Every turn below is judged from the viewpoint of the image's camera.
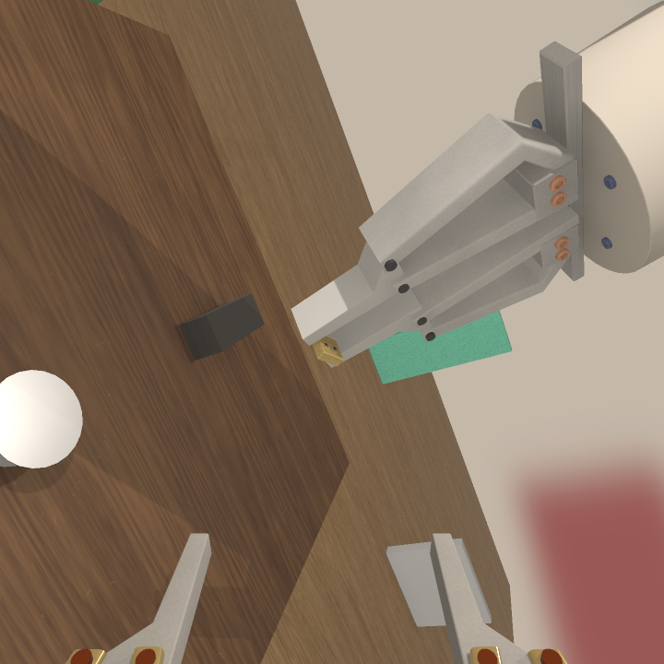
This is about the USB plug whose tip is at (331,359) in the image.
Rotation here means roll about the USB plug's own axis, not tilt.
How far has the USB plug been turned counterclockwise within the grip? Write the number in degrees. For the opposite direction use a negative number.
20
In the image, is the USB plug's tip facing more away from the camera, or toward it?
Toward
